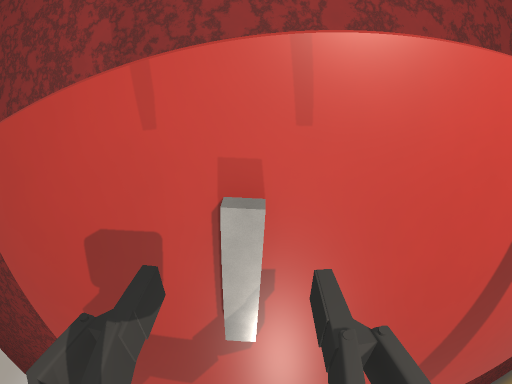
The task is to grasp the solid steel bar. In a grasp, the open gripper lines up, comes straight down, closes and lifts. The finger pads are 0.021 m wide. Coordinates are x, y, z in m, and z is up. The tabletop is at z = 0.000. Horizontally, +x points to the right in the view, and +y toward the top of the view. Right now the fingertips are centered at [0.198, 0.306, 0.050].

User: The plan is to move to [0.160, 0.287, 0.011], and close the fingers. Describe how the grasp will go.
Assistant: A finger hits the solid steel bar on the way in.

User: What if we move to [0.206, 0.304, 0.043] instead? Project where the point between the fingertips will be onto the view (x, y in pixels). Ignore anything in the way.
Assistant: [250, 279]
